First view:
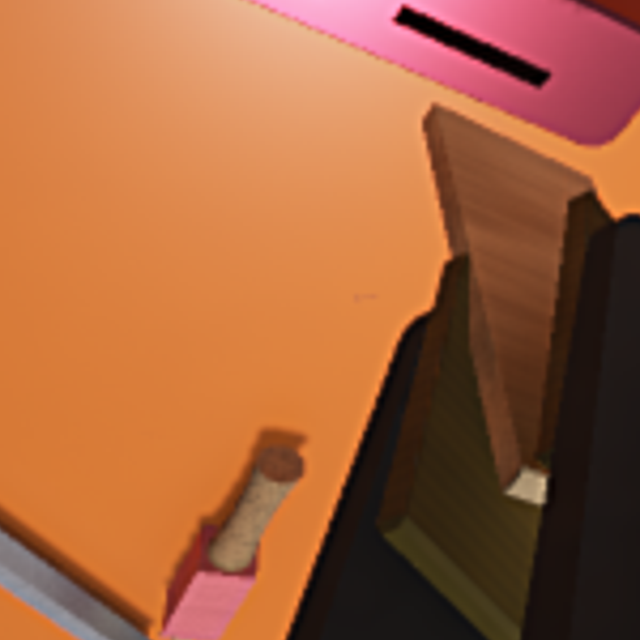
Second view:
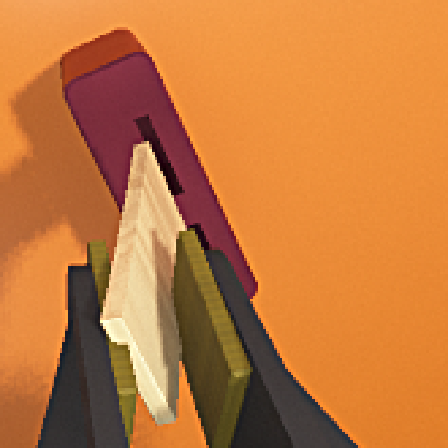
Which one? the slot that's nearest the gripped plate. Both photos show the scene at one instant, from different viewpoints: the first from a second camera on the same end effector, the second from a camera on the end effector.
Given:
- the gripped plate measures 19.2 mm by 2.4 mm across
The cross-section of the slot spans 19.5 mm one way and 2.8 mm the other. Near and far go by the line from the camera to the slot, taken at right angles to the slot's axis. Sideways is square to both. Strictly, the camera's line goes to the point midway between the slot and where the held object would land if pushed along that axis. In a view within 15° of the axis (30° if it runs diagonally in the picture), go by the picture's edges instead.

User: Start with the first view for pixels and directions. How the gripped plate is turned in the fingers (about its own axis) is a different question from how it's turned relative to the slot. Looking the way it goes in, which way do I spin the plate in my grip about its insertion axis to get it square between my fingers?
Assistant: Clockwise
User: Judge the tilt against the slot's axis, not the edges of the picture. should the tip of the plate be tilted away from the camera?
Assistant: no
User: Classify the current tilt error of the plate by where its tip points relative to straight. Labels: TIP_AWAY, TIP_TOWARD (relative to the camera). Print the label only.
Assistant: TIP_AWAY
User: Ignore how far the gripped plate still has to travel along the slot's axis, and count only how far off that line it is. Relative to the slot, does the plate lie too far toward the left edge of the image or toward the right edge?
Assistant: It lies too far toward the right edge.
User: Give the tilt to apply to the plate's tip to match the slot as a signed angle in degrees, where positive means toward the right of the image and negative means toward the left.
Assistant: +6°
